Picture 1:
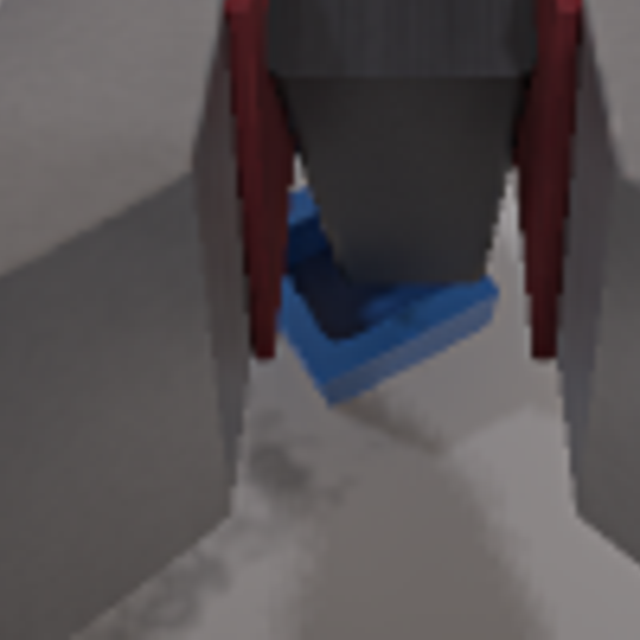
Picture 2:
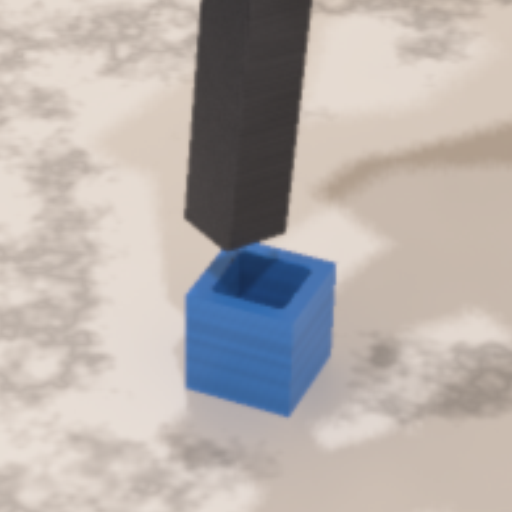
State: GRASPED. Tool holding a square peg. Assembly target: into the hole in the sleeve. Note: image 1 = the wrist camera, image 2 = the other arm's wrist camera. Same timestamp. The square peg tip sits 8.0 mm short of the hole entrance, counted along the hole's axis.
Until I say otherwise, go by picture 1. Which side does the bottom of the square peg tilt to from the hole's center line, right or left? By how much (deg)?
Right, 0.8°
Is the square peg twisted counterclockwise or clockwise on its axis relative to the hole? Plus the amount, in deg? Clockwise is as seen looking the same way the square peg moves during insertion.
Clockwise, 31.0°
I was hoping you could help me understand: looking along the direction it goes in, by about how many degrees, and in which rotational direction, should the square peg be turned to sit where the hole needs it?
31.0° counterclockwise
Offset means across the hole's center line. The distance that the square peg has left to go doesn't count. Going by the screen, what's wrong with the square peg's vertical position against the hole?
It's high
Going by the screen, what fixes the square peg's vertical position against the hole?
Bring it lower
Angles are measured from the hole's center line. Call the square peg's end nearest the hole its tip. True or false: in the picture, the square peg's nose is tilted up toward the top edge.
True
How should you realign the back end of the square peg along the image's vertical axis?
Tilt it up
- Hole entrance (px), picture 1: (358,261)
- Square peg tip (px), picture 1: (412,221)
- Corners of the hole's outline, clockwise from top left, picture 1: (264,237), (383,179), (455,282), (332,345)
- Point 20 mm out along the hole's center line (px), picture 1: (352,206)
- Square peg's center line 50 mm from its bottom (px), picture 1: (405,58)
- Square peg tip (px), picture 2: (234,224)
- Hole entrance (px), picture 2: (261,278)
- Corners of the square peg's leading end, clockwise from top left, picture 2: (181,216), (243,197), (289,232), (225,252)
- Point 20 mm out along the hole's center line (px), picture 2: (265,164)
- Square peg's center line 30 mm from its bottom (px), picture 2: (252,41)
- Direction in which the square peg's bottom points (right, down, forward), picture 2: [-0.05, 0.79, 0.61]
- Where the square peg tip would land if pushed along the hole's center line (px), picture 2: (233,268)
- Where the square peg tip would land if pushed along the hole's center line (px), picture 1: (412,242)
